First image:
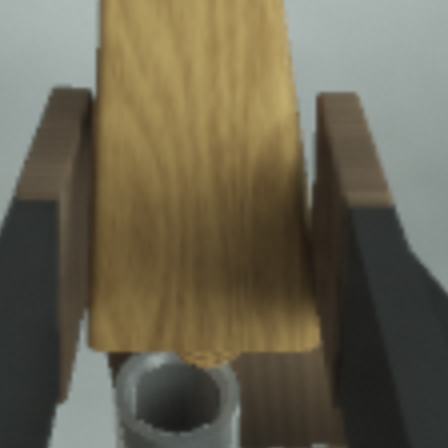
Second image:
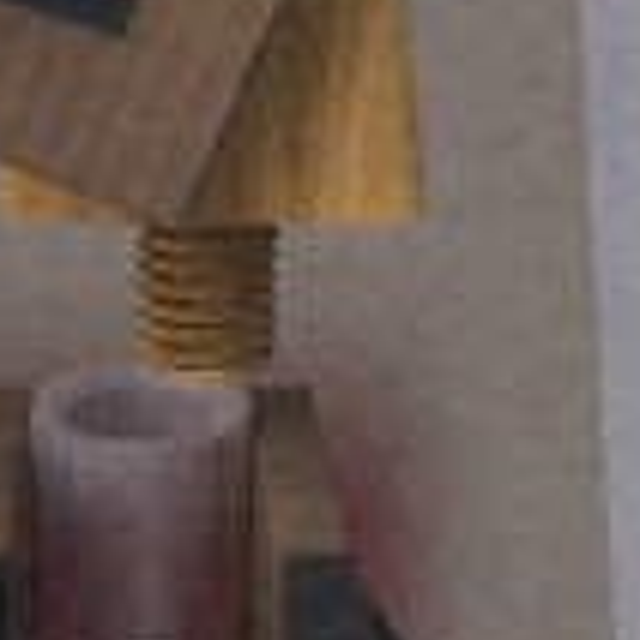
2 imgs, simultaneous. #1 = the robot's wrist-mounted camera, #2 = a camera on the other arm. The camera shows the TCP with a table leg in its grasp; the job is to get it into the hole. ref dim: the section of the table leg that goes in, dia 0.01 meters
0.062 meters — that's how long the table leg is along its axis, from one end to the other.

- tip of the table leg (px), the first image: [206, 339]
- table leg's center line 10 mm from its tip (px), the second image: [207, 225]
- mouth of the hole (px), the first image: [176, 391]
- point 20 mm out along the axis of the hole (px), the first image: [176, 285]
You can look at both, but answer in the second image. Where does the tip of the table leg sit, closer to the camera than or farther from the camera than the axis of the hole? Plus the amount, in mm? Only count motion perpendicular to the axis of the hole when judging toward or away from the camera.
closer, 4 mm
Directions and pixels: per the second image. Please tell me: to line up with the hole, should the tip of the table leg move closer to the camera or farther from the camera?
farther
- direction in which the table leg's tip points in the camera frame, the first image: [0.05, 0.78, 0.62]
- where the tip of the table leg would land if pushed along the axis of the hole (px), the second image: [205, 424]
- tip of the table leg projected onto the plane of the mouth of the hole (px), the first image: [206, 364]
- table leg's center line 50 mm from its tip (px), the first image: [192, 33]
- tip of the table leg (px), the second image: [206, 360]
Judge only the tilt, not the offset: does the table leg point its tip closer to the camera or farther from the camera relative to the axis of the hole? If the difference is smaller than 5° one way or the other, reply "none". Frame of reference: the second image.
none
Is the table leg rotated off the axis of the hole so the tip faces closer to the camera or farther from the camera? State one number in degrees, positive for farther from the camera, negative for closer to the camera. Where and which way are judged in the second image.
-3
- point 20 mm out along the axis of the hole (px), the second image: [142, 141]
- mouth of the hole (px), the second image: [142, 403]
